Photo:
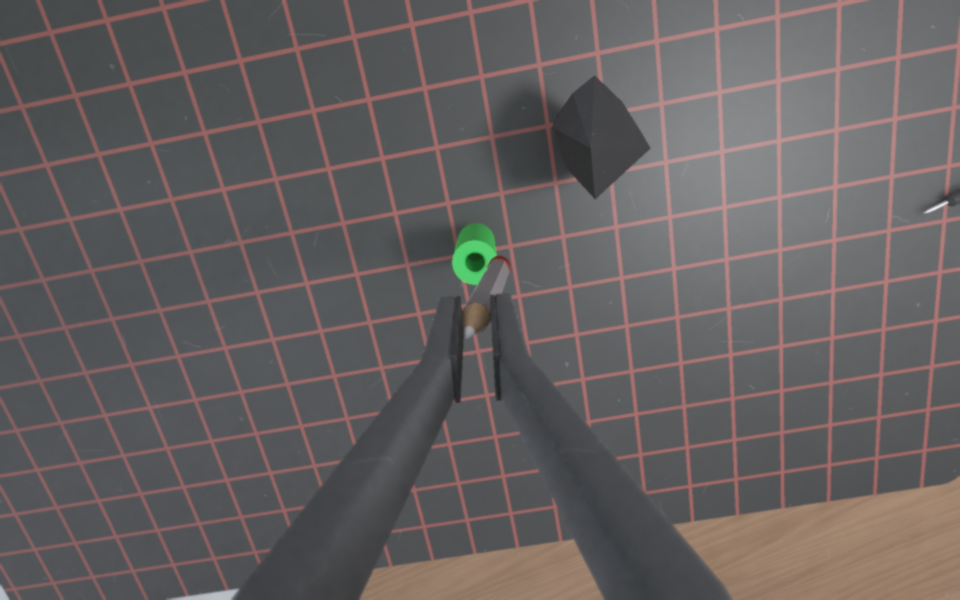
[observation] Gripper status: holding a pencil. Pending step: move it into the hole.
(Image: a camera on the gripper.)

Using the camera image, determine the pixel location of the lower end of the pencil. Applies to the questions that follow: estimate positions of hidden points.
[499, 266]
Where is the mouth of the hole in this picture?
[474, 262]
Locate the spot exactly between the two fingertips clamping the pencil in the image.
[476, 315]
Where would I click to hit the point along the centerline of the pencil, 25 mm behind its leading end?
[493, 279]
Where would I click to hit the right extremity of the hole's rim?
[485, 262]
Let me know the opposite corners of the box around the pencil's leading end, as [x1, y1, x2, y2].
[491, 257, 508, 274]
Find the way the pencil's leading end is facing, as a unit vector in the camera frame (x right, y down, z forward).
[0.13, -0.26, 0.96]
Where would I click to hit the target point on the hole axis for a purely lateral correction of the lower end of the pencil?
[473, 287]
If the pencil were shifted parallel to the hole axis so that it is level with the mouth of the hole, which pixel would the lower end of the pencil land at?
[496, 245]
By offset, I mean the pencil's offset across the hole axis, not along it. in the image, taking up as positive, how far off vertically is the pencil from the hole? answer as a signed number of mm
+8.6 mm
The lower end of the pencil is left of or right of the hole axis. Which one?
Right
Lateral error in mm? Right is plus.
10.3 mm
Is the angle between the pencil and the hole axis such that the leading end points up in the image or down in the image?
Down
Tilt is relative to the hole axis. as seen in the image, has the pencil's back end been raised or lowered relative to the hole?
it's been raised.
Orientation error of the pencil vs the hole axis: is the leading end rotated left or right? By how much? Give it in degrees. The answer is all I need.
7.1 deg right
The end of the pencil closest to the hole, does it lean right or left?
It leans right.
